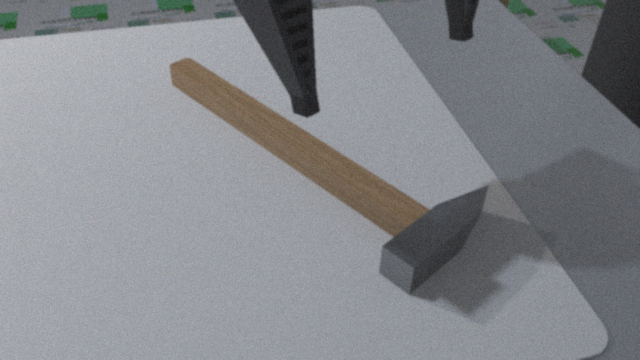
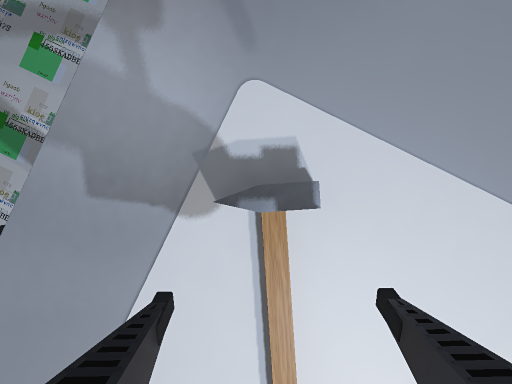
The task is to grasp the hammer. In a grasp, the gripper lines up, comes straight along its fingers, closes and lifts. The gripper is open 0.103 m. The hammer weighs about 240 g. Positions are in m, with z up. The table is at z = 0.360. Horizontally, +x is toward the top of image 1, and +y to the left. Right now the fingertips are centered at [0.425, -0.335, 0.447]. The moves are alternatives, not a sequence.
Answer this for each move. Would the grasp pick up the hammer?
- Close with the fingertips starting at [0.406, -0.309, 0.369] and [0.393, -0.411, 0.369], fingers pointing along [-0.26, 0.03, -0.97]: No
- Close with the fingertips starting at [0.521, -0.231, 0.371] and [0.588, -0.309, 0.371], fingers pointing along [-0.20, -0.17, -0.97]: No
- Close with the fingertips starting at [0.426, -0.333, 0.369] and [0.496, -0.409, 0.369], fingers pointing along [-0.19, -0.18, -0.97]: No
